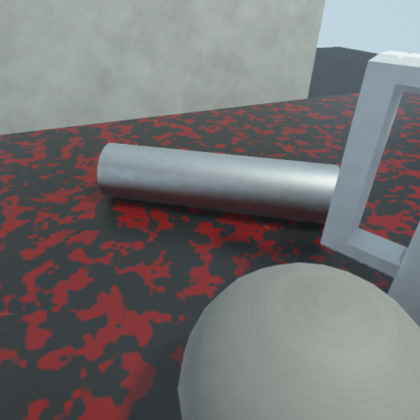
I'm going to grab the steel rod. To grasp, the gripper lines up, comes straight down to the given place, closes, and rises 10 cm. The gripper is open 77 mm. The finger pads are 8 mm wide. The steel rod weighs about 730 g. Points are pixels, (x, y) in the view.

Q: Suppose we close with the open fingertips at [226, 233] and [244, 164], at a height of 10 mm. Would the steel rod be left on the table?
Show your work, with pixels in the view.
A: Way in: clear.
The fingers overlap it by 21 mm from their tips.
Width at the pads: 30 mm
Once gripped, the pads press on it head-on.
Weight: about 730 g
Center of mass: [214, 181], 12 mm horizontally from the middle of where it's gripped
The pads can hold that.
Answer: No.
